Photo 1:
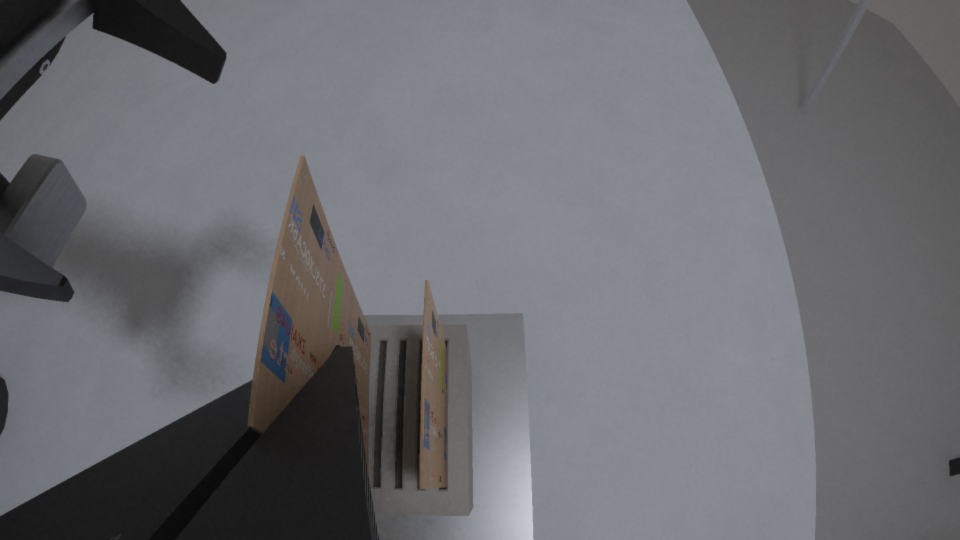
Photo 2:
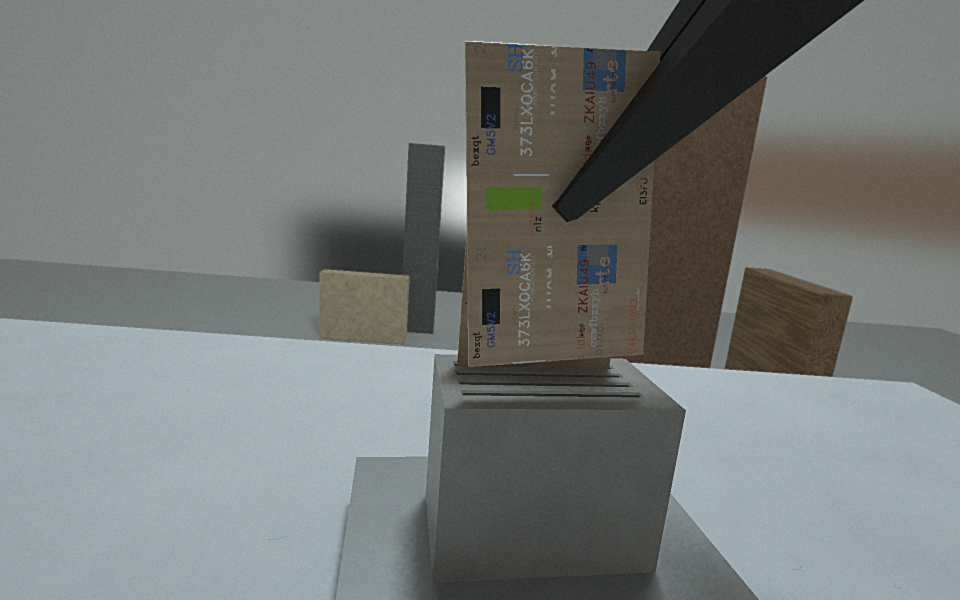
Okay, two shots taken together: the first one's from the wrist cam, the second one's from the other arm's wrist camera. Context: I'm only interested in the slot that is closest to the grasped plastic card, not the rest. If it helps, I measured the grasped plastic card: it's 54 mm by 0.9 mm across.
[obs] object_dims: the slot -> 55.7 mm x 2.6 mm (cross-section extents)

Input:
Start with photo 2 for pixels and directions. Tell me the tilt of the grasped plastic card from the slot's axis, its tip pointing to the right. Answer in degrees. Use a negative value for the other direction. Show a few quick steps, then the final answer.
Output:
Tip at (558, 360)
50 mm back along its center line: (562, 186)
If it were straight, that would be at (579, 187)
The difference has a component of 17.0 px to the left
At about 3.69 px/mm, that's 17.0 / 3.69 = 4.6 mm
Its tail end leans asin(4.6 / 50) = 5° that way, so its tip points to the right
Final answer: +5
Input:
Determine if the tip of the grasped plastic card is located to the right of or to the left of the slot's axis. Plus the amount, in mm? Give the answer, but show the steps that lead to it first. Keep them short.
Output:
Tip at (558, 360), slot at (554, 393)
Gap along the axis ≈ 11.2 mm
Pushed straight in, it lands at (554, 395)
Its miss has a component of 0.3 px to the right
Scale that way ≈ 3.37 px/mm
Offset = 0.3 / 3.37 = 0.1 mm
Final answer: 0.1 mm right
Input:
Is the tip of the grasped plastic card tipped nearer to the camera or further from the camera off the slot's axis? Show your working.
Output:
If it were straight, the grasped plastic card would be seen about 71° from end-on
It's seen about 72° from end-on
Its tail end leans 72 - 71 = 1° further from the camera, so its tip points nearer to the camera
Final answer: Nearer
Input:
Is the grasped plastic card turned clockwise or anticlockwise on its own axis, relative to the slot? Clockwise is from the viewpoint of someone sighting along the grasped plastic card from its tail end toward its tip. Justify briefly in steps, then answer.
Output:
Across its tip, its midline runs from (473, 366) to (638, 354)
Matched to the slot, that would run from (472, 365) to (640, 356)
So it's rolled about 3° anticlockwise
Final answer: Anticlockwise
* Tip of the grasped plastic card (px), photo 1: (367, 404)
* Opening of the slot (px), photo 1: (378, 411)
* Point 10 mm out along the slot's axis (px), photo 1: (372, 406)
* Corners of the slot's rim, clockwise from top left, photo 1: (379, 339), (386, 340), (379, 487), (372, 486)
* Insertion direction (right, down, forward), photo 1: [0.01, 0.47, 0.88]
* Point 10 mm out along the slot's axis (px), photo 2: (557, 362)
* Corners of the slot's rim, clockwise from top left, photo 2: (462, 390), (638, 393), (642, 396), (463, 394)
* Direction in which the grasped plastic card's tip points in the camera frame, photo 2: [0.01, 0.98, 0.19]
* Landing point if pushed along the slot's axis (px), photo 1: (375, 410)
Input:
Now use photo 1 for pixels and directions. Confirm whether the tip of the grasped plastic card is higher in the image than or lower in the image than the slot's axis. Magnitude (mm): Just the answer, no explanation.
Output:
0.3 mm higher
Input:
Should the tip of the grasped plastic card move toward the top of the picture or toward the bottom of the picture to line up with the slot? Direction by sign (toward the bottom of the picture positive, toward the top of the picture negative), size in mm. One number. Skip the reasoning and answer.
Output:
+0.3
